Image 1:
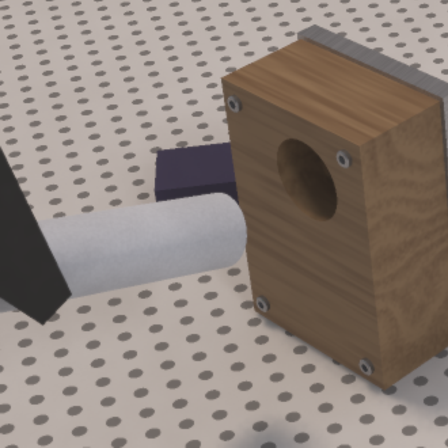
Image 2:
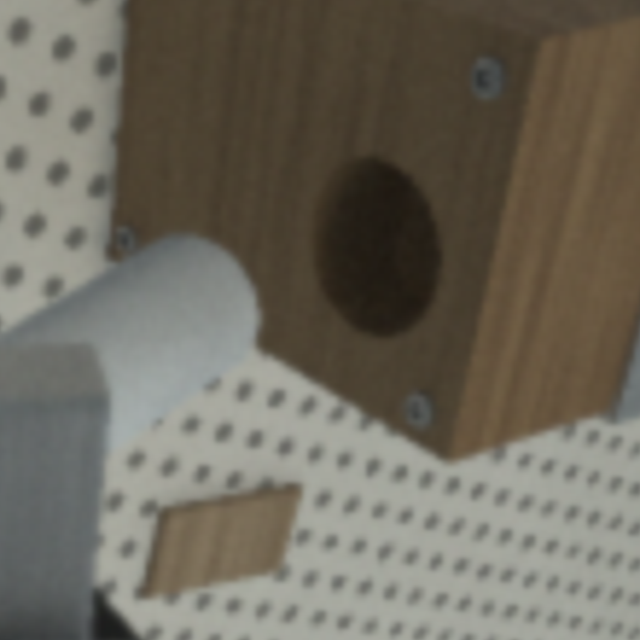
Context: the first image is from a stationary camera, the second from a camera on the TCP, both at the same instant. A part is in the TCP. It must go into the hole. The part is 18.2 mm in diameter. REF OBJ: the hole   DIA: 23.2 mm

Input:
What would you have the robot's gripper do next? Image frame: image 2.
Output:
Tilt the part's back end 11° up in the image and 17° away from the camera, pivoting on its tip. Then push it straight in.
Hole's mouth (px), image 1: (306,180)
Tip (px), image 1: (221,230)
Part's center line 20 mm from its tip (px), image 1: (155,241)
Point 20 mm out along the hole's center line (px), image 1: (244,214)
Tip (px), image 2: (191,306)
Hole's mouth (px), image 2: (372,248)
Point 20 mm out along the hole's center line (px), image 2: (245,283)
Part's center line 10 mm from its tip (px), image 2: (144,336)
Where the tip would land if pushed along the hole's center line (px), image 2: (372,257)
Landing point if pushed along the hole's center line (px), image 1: (309,180)
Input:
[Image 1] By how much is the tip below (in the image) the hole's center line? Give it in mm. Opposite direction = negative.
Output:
0
